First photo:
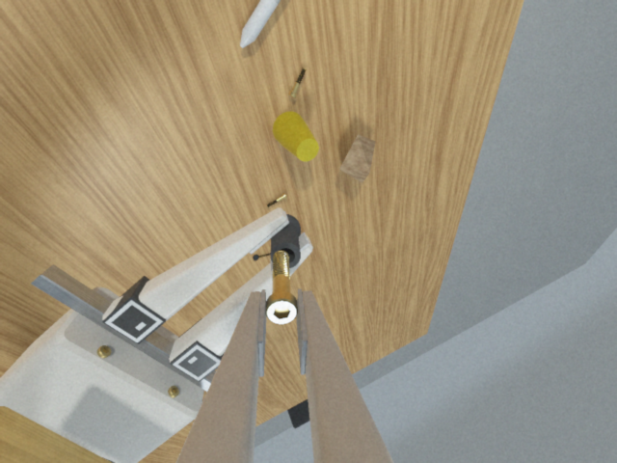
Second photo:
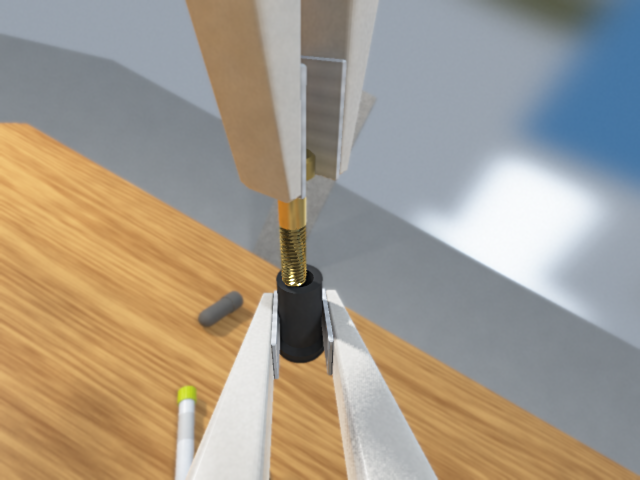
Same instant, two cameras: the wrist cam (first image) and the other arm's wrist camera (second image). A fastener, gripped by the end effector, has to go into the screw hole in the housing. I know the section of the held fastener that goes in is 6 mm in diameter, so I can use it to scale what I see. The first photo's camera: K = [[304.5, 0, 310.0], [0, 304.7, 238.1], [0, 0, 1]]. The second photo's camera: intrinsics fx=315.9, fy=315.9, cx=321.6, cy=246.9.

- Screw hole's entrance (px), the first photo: (285, 256)
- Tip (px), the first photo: (280, 257)
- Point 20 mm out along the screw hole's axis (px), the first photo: (287, 287)
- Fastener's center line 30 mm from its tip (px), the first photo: (281, 311)
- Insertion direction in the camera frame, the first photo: [-0.10, -0.45, 0.89]
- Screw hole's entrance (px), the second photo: (299, 277)
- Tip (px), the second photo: (294, 278)
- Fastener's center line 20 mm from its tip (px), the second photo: (292, 204)
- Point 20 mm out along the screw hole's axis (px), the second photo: (297, 204)
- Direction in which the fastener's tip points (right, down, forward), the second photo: [-0.03, 0.82, 0.58]
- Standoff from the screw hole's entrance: 0.8 mm
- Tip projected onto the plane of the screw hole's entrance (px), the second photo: (294, 281)
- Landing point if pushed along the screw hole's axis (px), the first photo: (280, 255)
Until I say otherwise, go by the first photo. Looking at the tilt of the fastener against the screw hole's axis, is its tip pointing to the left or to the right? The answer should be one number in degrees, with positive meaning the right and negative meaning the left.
0.0
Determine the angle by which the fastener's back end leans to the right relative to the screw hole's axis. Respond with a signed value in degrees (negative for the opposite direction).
0.0
